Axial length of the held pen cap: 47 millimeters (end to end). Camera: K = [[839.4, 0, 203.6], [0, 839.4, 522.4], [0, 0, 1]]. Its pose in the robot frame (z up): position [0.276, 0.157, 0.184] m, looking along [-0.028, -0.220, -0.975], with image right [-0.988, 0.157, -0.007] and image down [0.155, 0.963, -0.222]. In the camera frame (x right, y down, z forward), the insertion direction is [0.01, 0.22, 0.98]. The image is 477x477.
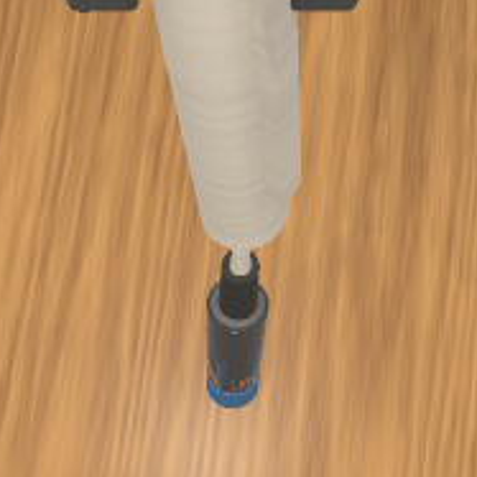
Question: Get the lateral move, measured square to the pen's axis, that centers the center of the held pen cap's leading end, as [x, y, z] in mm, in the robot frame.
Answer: [-0.3, -1.5, 0.0]

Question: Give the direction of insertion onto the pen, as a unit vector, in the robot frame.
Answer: [0.00, 0.00, -1.00]

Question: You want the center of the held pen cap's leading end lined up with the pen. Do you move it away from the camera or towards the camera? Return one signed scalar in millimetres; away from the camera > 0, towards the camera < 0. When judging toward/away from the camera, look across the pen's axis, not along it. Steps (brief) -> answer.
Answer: Lower end at [244, 211], pen at [242, 238]
Gap along the axis ≈ 8.8 mm
Pushed straight on, it lands at [242, 248]
Its miss has a component of 10.0 px towards the camera
Scale that way ≈ 6.44 px/mm
Offset = 10.0 / 6.44 = 1.6 mm
So: +1.6

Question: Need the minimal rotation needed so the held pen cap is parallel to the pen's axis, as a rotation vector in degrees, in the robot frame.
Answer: [-1, -7, 0]

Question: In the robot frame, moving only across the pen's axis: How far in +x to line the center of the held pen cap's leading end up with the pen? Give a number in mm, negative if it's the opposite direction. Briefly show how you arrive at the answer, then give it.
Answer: Move right ≈ -0.1 mm, along [-0.97, 0.23, 0.00]
Move away from the camera ≈ 1.6 mm, along [-0.23, -0.97, 0.00]
x: -0.1 × -0.97 + 1.6 × -0.23 = -0.3 mm
So: -0.3
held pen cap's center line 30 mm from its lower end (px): [219, 28]
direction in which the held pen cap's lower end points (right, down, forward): [0.13, 0.22, 0.97]
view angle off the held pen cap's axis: 33°
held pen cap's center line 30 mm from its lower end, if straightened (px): [257, 26]
